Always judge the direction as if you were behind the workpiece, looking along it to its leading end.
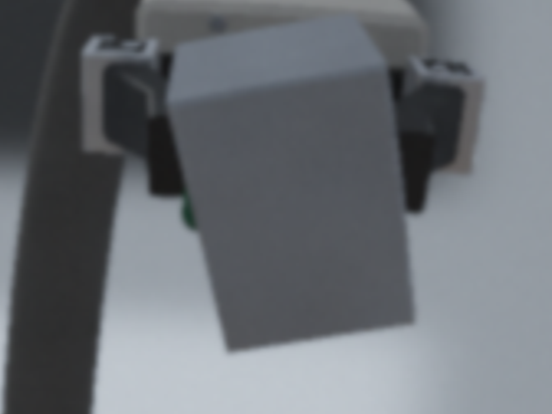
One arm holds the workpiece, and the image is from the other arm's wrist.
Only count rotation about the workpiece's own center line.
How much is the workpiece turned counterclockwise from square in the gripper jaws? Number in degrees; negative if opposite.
-14
